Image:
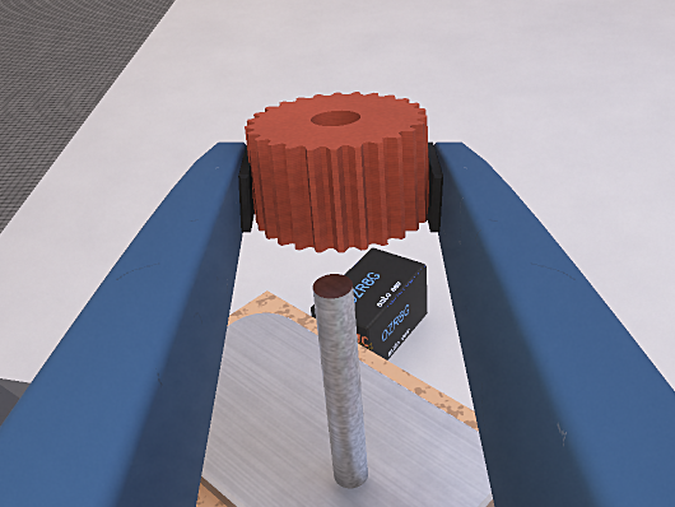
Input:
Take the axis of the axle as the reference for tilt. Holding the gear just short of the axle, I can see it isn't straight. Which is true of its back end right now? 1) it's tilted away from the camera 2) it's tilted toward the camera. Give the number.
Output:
1
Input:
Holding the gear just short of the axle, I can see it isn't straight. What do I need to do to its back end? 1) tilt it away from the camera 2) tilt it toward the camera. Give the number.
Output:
2
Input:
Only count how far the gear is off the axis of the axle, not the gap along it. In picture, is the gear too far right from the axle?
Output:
Yes
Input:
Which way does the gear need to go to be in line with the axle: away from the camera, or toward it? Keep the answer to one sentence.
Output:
It needs to go toward the camera.
